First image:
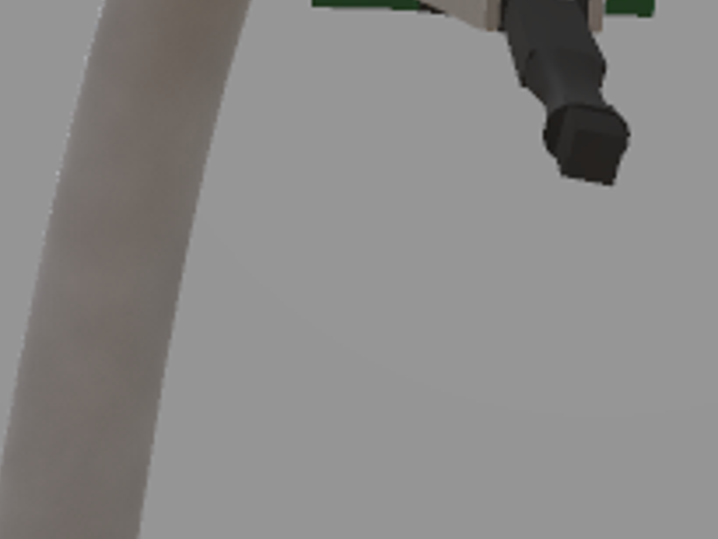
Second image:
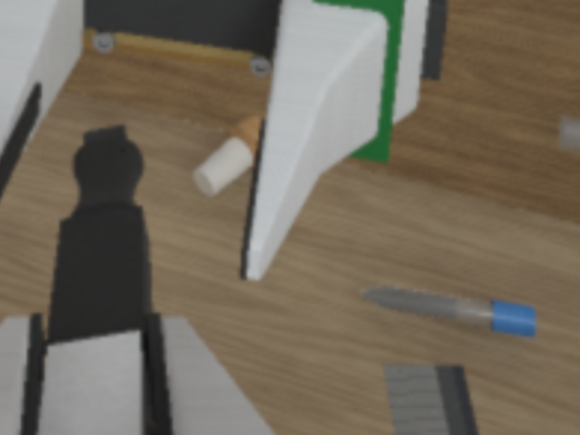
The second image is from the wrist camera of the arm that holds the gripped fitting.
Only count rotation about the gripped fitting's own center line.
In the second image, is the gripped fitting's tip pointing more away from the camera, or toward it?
Away

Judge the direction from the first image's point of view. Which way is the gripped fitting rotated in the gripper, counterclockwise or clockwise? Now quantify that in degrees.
11° clockwise

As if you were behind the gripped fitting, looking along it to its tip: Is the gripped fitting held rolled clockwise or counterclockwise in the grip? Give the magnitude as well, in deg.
11° counterclockwise

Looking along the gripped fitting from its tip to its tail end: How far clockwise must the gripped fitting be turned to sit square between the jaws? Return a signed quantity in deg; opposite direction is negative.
-11
